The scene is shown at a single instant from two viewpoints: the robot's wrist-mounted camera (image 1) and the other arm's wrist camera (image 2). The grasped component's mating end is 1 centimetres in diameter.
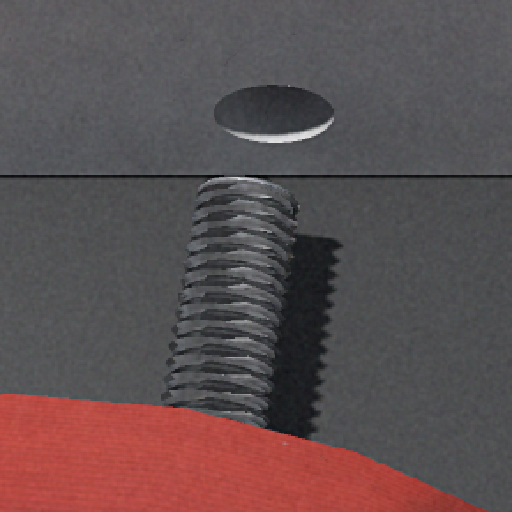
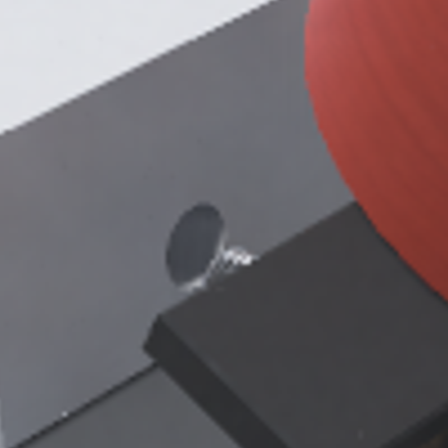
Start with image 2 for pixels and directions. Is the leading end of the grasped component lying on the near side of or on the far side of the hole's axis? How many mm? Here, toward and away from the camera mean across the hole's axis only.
Near side, 0.6 mm
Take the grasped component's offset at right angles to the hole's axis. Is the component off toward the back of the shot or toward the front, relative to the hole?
Toward the front
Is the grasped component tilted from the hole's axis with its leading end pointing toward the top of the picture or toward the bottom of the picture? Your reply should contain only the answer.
Up
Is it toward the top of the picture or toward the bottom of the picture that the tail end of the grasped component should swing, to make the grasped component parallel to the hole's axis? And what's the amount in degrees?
Up, 4 degrees
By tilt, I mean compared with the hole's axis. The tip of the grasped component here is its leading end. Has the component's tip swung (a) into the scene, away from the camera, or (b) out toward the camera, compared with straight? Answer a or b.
a
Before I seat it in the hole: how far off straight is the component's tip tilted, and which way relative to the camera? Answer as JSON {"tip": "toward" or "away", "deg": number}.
{"tip": "away", "deg": 6}
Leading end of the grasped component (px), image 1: (248, 197)
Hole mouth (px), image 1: (274, 115)
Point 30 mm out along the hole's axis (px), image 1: (270, 426)
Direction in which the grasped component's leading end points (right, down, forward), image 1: [0.13, -0.93, 0.35]
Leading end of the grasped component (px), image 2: (228, 283)
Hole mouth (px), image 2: (196, 246)
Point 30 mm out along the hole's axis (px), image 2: (375, 308)
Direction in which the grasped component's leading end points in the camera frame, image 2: [-0.63, -0.31, 0.71]
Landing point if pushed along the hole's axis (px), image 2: (185, 268)
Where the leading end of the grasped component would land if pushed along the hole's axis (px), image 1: (250, 126)
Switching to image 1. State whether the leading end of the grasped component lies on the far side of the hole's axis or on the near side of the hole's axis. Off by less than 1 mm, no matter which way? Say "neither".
Far side
